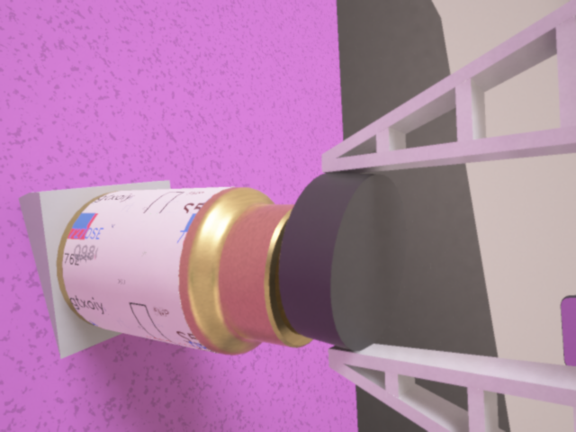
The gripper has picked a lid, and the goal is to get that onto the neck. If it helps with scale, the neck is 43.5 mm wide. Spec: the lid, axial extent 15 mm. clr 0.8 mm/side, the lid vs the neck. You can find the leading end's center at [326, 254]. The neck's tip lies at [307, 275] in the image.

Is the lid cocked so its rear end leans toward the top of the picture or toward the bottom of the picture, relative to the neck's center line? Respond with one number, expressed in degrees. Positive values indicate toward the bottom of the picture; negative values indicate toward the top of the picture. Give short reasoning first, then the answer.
Leading end at [326, 254]
10 mm back along its center line: [357, 259]
If it were straight, that would be at [358, 256]
The difference has a component of 3.1 px toward the bottom of the picture
At about 3.54 px/mm, that's 3.1 / 3.54 = 0.9 mm
Its rear end leans asin(0.9 / 10) = 5° that way, so its leading end points toward the top of the picture
=> 5

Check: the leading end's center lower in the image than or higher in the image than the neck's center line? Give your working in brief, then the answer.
Leading end at [326, 254], neck at [307, 275]
Gap along the axis ≈ 6.9 mm
Pushed straight on, it lands at [306, 253]
Its miss has a component of 21.4 px toward the top of the picture
Scale that way ≈ 3.31 px/mm
Offset = 21.4 / 3.31 = 6.5 mm
=> Higher

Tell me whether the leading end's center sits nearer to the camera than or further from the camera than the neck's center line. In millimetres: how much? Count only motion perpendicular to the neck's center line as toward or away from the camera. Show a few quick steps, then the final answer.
Leading end at [326, 254], neck at [307, 275]
Gap along the axis ≈ 6.9 mm
Pushed straight on, it lands at [306, 253]
Its miss has a component of 2.7 px nearer to the camera
Scale that way ≈ 1.63 px/mm
Offset = 2.7 / 1.63 = 1.7 mm
=> Nearer, 1.7 mm

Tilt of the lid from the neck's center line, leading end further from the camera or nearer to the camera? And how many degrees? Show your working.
If it were straight, the lid would be seen about 63° from end-on
It's seen about 61° from end-on
Its rear end leans 63 - 61 = 2° nearer to the camera, so its leading end points further from the camera
=> Further, 2°
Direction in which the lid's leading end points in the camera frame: [-0.82, -0.09, 0.56]
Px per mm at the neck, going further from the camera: 1.6
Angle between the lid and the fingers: 7°
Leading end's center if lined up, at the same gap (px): [327, 276]
